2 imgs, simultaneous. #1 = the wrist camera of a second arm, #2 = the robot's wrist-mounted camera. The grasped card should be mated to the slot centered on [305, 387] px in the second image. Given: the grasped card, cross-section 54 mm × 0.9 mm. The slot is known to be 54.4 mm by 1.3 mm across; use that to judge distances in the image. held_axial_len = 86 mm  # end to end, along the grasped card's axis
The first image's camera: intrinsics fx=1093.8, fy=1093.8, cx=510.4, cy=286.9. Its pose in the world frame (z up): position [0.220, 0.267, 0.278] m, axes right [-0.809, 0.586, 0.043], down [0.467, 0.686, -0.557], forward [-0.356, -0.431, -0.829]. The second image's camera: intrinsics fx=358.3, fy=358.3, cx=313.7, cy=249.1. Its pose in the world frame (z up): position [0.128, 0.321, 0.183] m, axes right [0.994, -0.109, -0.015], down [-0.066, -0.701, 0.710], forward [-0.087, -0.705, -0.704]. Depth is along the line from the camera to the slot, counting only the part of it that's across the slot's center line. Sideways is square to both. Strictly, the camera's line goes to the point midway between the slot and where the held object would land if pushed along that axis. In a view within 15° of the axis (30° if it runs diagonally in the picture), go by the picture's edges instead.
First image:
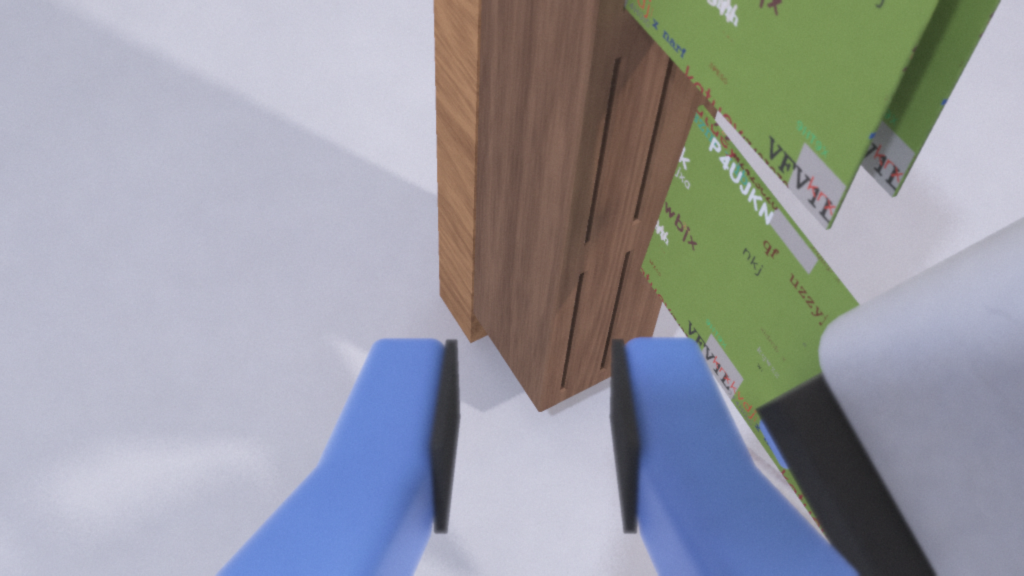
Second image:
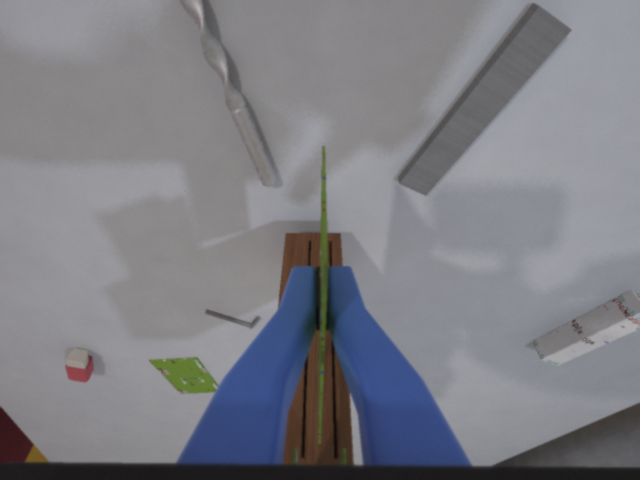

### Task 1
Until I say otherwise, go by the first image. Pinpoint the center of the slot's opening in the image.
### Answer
(655, 138)
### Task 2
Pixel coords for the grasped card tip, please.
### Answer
(667, 195)
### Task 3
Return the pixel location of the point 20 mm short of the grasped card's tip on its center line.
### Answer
(727, 276)
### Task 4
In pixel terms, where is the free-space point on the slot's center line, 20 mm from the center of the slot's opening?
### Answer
(715, 209)
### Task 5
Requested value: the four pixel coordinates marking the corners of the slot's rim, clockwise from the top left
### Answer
(675, 41), (681, 39), (639, 218), (635, 220)
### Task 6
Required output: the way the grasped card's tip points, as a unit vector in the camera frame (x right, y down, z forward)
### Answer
[-0.49, -0.78, 0.40]
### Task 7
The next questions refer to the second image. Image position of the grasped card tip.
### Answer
(319, 373)
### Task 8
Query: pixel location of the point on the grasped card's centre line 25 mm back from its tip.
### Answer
(320, 337)
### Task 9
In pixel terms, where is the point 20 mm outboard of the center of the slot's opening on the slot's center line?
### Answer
(303, 365)
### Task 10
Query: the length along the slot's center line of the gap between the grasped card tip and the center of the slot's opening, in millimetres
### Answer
13.0
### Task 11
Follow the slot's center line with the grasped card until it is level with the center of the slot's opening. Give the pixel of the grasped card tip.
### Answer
(319, 387)
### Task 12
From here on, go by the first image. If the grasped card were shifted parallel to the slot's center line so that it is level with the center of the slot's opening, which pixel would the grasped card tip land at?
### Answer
(629, 149)
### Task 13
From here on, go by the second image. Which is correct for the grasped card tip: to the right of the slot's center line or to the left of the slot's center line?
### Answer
right
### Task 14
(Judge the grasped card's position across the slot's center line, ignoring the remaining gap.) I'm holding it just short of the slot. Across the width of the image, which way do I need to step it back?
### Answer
To the left.
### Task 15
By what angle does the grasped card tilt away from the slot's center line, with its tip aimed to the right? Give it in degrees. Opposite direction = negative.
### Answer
-1
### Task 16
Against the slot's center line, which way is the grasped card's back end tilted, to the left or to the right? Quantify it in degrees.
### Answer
1° right
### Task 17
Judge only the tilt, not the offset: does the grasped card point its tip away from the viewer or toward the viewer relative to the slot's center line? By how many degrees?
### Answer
5° toward
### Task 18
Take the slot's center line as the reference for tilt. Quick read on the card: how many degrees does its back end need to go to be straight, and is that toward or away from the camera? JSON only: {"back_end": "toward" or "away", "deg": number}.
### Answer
{"back_end": "toward", "deg": 5}
